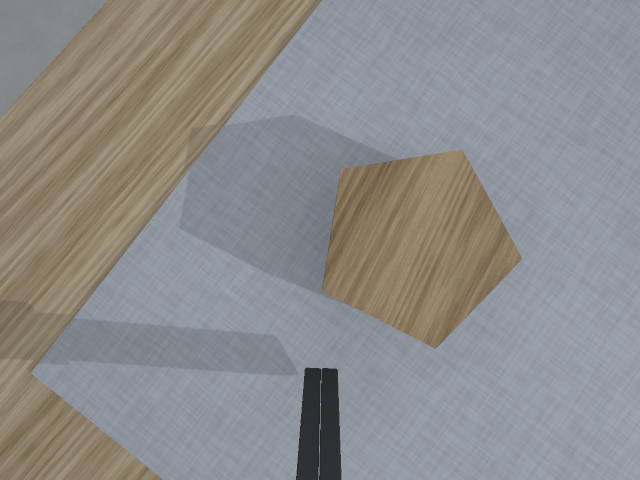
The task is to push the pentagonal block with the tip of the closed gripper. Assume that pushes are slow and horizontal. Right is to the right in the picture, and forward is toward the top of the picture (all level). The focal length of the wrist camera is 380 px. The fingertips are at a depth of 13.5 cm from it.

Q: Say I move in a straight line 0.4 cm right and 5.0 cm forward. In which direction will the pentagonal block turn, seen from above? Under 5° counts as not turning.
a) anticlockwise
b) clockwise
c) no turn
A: b

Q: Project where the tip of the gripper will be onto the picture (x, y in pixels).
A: (331, 238)

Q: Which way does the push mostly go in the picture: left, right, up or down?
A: up
